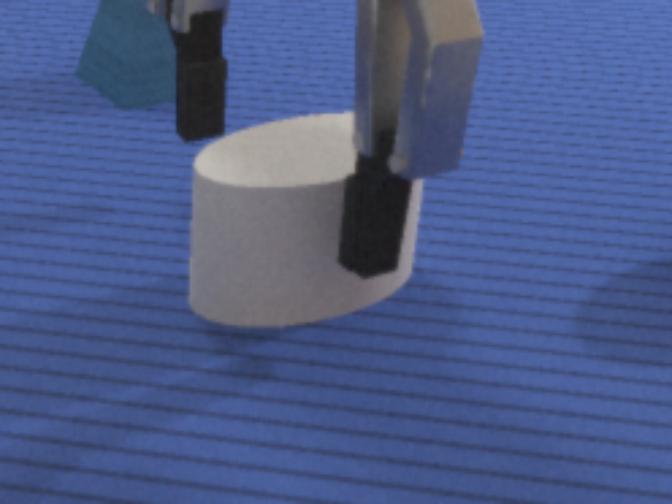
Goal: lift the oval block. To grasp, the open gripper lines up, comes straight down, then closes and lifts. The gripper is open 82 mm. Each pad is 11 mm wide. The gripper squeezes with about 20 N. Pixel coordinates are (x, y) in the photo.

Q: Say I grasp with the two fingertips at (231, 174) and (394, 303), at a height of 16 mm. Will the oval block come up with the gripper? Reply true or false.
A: true
